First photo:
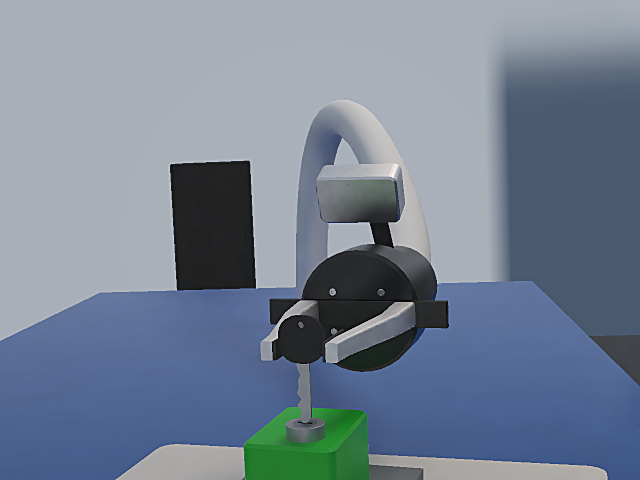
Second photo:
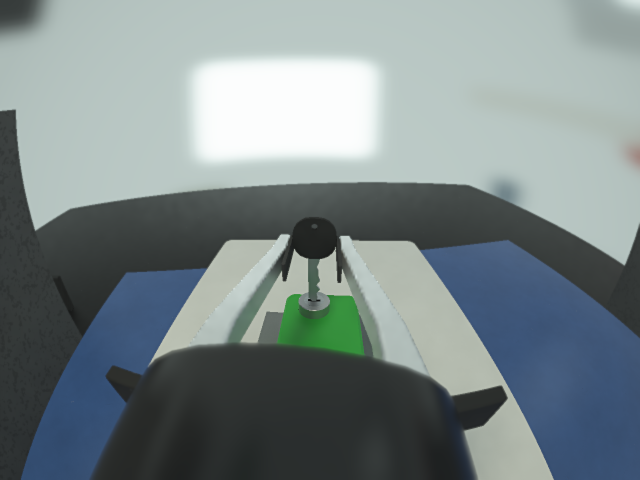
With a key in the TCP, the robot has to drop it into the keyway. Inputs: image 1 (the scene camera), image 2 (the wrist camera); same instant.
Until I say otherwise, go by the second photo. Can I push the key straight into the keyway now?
Yes. It's lined up and straight, so guide it straight in.
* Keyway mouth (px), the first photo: [305, 422]
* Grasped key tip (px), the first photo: [305, 422]
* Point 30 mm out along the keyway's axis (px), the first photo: [302, 370]
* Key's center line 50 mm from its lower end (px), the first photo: [301, 334]
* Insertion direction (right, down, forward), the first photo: [0.04, 0.99, 0.10]
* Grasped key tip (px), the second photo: [314, 300]
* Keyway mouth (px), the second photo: [314, 300]
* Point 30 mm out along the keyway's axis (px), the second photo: [314, 263]
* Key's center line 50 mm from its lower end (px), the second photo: [314, 234]
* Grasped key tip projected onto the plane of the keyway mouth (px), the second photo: [314, 300]
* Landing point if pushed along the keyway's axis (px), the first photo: [305, 422]
